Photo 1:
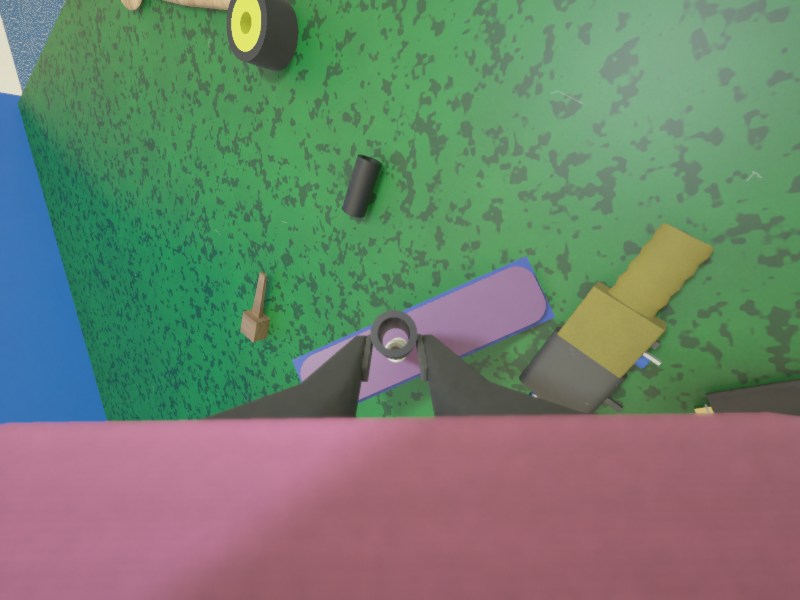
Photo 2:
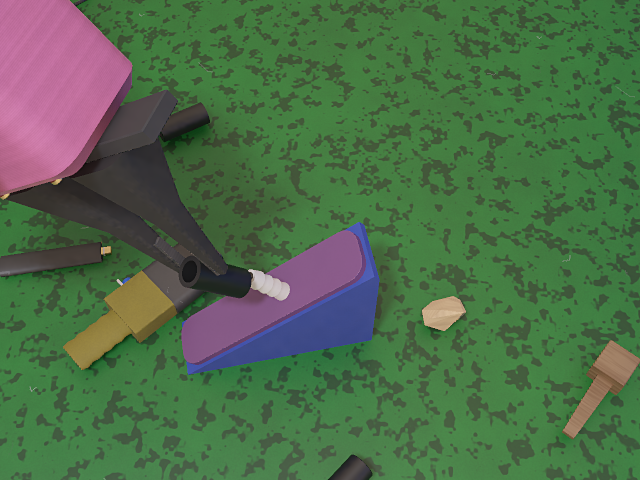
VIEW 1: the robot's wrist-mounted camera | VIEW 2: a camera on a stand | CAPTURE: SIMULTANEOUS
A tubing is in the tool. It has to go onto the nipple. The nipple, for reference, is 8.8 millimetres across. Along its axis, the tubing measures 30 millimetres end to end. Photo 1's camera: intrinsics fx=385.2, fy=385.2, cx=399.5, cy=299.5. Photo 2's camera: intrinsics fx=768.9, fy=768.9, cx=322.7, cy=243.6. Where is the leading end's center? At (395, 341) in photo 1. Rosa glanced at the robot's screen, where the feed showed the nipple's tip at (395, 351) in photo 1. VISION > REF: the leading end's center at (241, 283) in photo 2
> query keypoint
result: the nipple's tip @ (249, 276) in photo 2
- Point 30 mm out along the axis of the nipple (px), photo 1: (388, 359)
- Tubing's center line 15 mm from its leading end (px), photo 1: (394, 337)
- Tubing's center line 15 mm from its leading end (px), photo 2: (216, 277)
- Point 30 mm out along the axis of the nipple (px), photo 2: (202, 255)
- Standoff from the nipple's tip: 4 mm
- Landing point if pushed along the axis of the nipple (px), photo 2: (247, 285)
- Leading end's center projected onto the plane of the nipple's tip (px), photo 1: (396, 340)

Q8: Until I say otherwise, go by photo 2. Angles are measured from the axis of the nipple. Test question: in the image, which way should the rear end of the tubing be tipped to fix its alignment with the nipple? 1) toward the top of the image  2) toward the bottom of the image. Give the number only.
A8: 1

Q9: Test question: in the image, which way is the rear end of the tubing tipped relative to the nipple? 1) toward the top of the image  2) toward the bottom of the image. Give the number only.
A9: 2

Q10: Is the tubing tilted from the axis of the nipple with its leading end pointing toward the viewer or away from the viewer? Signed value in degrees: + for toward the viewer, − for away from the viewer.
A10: 0
